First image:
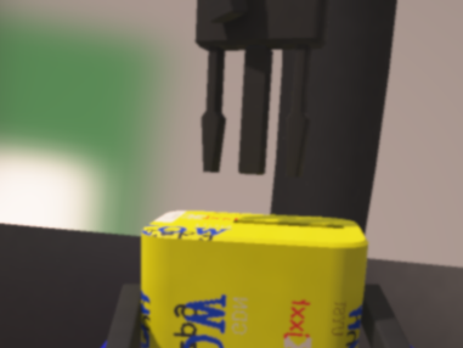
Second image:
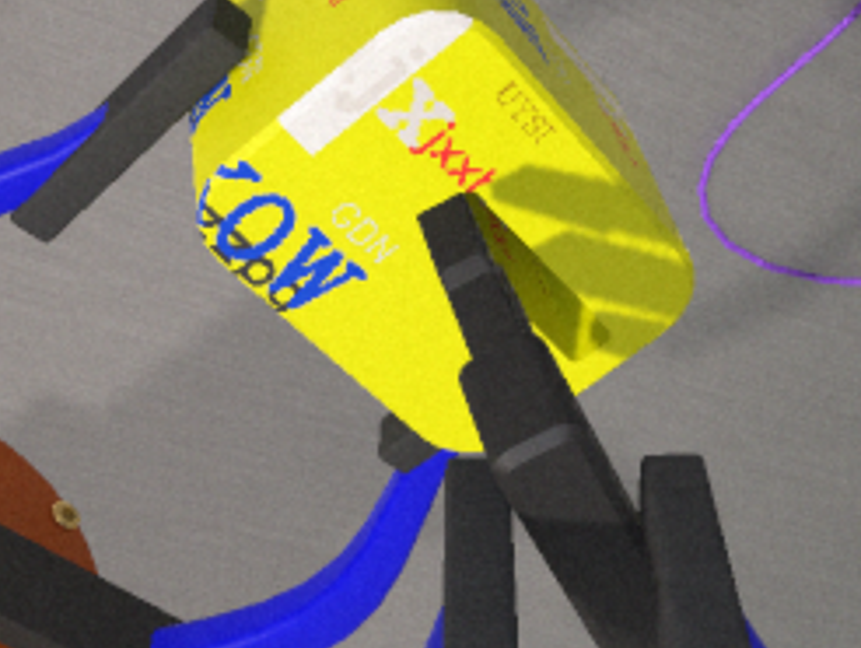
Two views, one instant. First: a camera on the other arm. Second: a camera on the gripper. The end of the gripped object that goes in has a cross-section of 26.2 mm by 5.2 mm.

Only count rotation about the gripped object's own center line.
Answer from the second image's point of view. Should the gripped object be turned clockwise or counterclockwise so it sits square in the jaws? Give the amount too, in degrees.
24° clockwise
